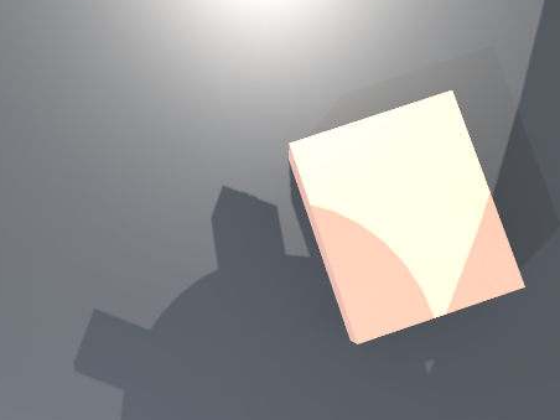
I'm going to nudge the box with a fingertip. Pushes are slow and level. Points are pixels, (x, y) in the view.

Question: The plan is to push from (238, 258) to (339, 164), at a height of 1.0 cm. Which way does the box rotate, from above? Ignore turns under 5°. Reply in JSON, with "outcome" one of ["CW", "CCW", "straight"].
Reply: {"outcome": "CW"}
